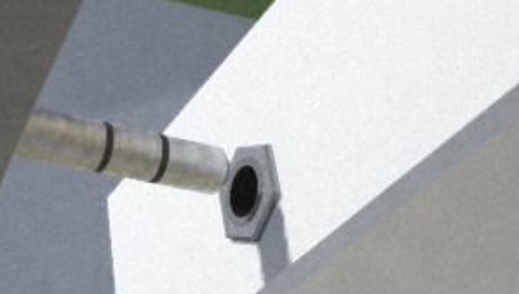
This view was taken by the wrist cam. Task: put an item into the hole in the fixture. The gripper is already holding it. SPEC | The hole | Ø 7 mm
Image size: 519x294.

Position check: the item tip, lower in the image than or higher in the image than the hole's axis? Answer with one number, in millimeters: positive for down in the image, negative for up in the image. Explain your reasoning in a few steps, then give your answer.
Tip at (221, 172), hole at (243, 191)
Gap along the axis ≈ 5.0 mm
Pushed straight in, it lands at (255, 178)
Its miss has a component of 14.9 px up in the image
Scale that way ≈ 7.65 px/mm
Offset = 14.9 / 7.65 = 1.9 mm
=> -1.9
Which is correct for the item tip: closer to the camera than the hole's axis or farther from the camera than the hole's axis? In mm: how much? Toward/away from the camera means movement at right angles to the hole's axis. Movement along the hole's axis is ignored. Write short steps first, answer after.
Tip at (221, 172), hole at (243, 191)
Gap along the axis ≈ 5.0 mm
Pushed straight in, it lands at (255, 178)
Its miss has a component of 9.3 px closer to the camera
Scale that way ≈ 3.99 px/mm
Offset = 9.3 / 3.99 = 2.3 mm
=> 2.3 mm closer
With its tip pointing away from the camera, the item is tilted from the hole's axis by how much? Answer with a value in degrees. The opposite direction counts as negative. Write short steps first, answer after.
Tip at (221, 172)
20 mm back along its center line: (77, 142)
If it were straight, that would be at (77, 145)
The difference has a component of 0.5 px farther from the camera
At about 2.91 px/mm, that's 0.5 / 2.91 = 0.2 mm
Its back end leans asin(0.2 / 20) = 1° that way, so its tip points closer to the camera
=> -1
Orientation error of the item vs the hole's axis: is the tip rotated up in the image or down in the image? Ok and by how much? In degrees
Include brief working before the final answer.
Tip at (221, 172)
20 mm back along its center line: (77, 142)
If it were straight, that would be at (77, 145)
The difference has a component of 2.8 px up in the image
At about 8.09 px/mm, that's 2.8 / 8.09 = 0.3 mm
Its back end leans asin(0.3 / 20) = 1° that way, so its tip points down in the image
=> 1 degree down
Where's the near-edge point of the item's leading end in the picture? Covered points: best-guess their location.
(229, 173)
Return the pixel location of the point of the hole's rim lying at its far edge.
(230, 188)
